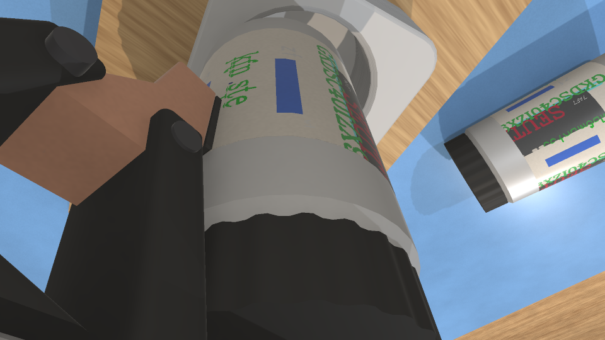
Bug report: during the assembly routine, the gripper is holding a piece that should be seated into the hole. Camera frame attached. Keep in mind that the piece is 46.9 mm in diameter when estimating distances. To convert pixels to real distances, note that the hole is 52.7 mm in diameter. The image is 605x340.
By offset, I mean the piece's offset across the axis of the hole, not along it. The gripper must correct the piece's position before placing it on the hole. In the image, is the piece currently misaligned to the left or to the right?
To the left
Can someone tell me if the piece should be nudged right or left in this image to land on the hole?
It should be nudged right.
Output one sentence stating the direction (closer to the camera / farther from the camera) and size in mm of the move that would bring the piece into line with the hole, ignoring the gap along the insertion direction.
Move it 4.1 mm farther from the camera.
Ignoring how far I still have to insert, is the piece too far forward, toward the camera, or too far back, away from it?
It's too far forward.
